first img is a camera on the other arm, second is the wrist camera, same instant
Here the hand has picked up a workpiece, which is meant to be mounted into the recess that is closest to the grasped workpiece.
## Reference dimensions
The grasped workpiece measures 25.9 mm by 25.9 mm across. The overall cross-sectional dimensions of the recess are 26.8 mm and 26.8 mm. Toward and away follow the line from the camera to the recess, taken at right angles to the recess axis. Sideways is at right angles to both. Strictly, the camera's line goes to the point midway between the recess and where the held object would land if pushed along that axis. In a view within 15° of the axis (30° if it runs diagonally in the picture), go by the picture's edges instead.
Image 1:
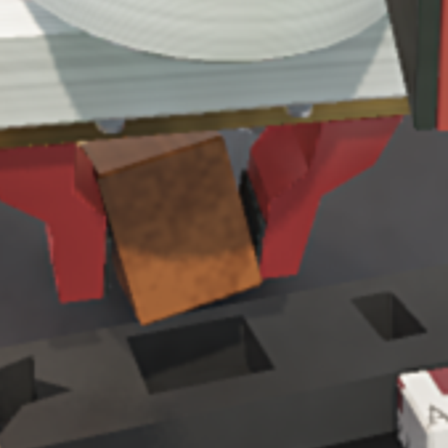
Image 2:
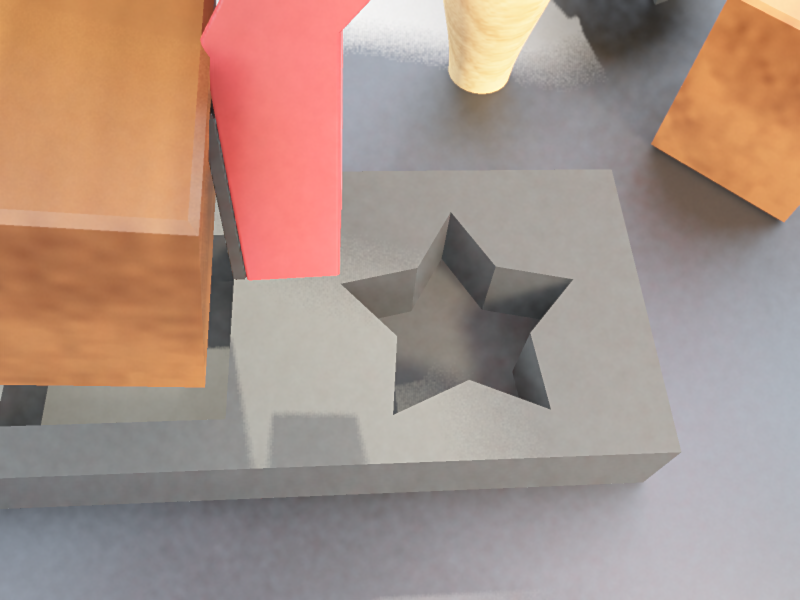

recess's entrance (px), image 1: (198, 352)
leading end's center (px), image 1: (189, 285)
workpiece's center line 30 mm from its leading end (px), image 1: (151, 153)
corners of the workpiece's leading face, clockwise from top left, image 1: (123, 284), (228, 248), (258, 285), (145, 325)
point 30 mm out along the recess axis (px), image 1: (186, 223)
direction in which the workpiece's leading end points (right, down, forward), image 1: [0.23, 0.91, 0.34]
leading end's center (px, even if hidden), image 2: (88, 274)
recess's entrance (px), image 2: (125, 323)
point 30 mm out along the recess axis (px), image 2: (38, 174)
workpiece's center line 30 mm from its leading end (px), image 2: (26, 87)
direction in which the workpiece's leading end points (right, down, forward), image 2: [-0.22, 0.43, 0.88]
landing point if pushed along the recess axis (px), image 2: (125, 336)
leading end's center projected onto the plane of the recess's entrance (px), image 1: (195, 348)

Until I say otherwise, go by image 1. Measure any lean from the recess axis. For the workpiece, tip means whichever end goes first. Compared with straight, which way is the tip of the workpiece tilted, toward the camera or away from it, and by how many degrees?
Toward the camera, 2°

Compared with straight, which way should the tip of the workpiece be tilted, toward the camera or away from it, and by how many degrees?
Away from the camera, 2°

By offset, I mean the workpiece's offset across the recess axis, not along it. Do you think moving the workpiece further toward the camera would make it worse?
No

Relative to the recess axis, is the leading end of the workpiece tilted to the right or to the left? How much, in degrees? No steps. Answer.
right, 10 degrees

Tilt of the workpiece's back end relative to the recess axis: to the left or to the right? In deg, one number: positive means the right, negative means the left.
-10

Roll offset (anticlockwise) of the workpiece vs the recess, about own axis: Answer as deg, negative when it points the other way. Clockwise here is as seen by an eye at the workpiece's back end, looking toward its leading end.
1
